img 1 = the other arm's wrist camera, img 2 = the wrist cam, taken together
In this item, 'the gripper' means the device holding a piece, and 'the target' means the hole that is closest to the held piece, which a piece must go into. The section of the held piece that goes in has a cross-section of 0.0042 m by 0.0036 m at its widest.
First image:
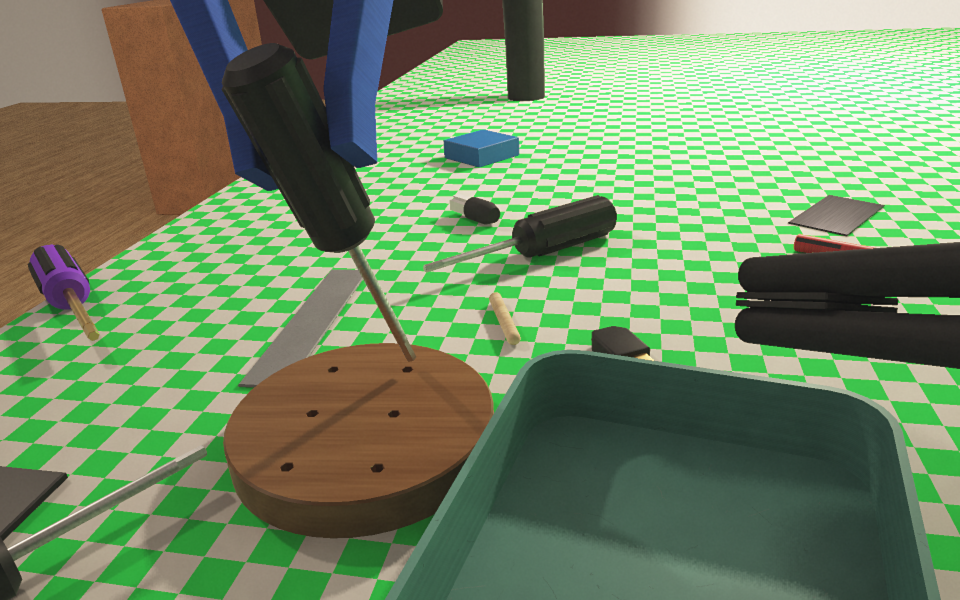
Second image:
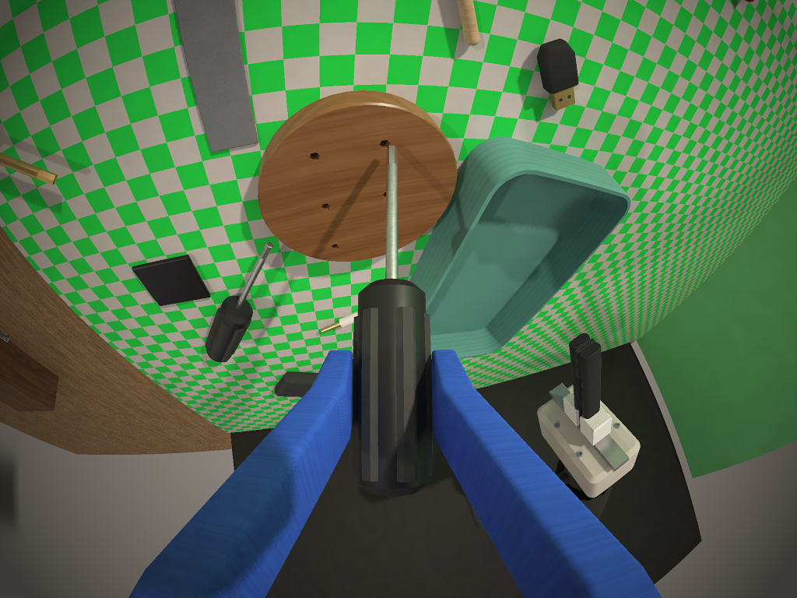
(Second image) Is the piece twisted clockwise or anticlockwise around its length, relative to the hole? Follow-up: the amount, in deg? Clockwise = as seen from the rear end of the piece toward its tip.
Hard to tell from this view: probably between 15° clockwise and 14° anticlockwise. I'd look again from closer, or from another side.

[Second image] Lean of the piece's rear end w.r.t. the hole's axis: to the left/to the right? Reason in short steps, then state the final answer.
Tip at x=391, y=147
50 mm back along its center line: x=391, y=259
If it were straight, that would be at x=428, y=233
The difference has a component of 45.4 px to the left
At about 3.12 px/mm, that's 45.4 / 3.12 = 14.6 mm
Its rear end leans asin(14.6 / 50) = 17° that way, so its tip points to the right
Answer: Left

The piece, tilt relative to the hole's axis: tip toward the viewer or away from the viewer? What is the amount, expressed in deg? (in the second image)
10° toward
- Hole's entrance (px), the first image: x=407, y=369
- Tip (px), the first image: x=411, y=358
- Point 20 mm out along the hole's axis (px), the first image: x=402, y=324
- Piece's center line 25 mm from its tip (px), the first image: x=387, y=312
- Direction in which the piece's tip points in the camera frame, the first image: [0.29, 0.72, 0.63]
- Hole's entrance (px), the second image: x=384, y=144
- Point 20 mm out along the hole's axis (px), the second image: x=396, y=171
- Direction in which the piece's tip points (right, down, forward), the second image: [-0.01, -0.95, 0.30]
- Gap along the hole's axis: 4.5 mm
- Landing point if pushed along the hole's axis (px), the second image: x=389, y=142
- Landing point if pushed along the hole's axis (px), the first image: x=412, y=368
